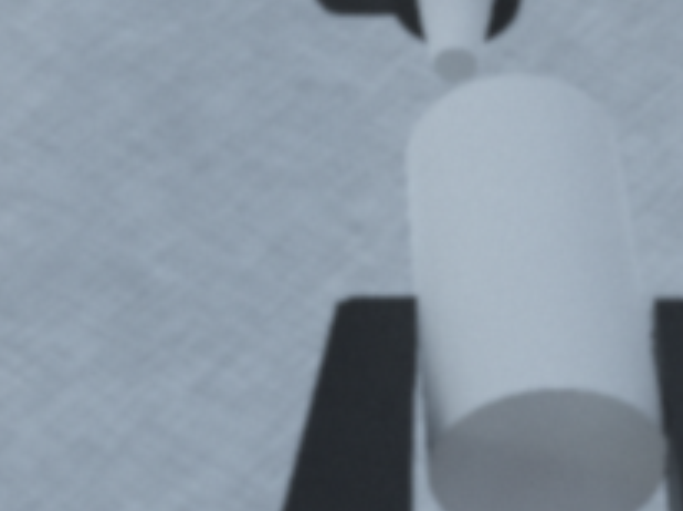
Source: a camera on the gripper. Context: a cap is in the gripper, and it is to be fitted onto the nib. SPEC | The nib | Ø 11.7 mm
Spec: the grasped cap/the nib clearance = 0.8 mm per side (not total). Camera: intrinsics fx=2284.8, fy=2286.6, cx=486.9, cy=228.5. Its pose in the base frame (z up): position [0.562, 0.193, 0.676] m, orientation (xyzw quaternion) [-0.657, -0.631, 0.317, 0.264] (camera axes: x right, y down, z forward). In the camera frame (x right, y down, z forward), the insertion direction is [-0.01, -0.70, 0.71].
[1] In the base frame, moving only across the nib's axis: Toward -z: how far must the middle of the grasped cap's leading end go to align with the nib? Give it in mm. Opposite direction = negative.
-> -3.1

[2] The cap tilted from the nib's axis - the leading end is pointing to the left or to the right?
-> left

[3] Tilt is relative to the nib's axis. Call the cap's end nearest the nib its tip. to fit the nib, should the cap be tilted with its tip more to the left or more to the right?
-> right

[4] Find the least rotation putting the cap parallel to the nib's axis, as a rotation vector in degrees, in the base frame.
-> [0, 0, -4]

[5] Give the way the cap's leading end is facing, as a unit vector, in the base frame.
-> [-1.00, -0.06, 0.05]

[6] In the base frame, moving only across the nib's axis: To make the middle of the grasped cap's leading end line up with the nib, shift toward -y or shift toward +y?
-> -y

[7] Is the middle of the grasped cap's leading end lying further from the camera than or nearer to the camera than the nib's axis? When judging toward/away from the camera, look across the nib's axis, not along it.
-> further
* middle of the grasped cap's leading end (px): (511, 152)
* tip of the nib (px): (455, 64)
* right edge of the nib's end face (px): (478, 64)
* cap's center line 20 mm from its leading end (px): (534, 347)
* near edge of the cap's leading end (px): (511, 71)
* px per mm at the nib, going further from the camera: 10.0
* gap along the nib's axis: 6.9 mm
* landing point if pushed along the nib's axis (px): (510, 91)
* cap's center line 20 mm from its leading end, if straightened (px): (516, 349)
